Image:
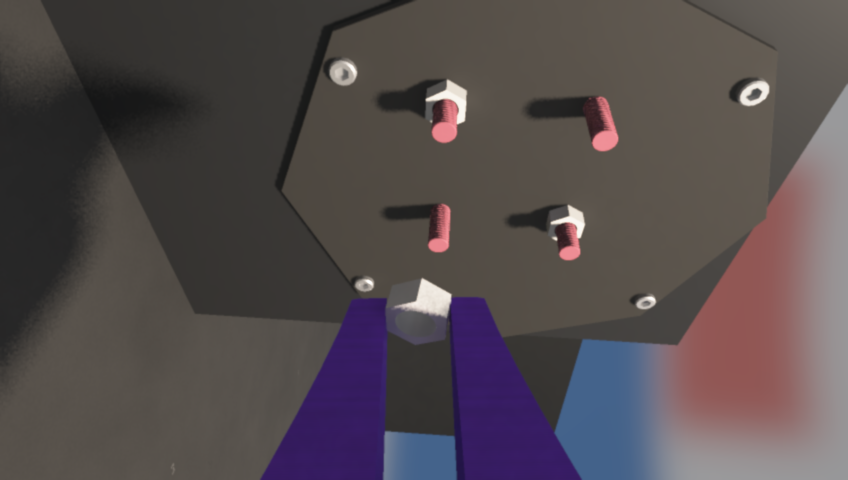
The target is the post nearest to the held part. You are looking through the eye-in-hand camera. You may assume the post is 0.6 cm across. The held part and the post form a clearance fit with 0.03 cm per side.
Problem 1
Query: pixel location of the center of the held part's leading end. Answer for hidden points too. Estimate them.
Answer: [421, 299]
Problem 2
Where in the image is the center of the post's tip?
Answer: [443, 132]
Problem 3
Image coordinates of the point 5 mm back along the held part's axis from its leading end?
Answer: [415, 323]
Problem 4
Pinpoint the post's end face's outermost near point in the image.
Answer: [444, 122]
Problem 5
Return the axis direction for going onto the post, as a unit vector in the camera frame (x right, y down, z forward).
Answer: [0.07, -0.72, 0.69]
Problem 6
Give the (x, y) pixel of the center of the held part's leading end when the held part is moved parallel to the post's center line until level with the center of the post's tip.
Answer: [437, 122]
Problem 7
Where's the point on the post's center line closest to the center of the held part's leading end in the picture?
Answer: [431, 309]
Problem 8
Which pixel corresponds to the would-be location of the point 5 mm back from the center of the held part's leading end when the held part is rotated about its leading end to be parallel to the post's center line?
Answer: [419, 325]
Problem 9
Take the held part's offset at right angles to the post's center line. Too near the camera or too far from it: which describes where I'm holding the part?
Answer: Too near the camera.
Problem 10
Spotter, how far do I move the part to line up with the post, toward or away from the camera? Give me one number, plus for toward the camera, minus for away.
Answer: -3 mm
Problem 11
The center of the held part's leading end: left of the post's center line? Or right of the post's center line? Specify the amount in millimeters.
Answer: Left, 2 mm
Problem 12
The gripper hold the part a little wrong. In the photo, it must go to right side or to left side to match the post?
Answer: Right side
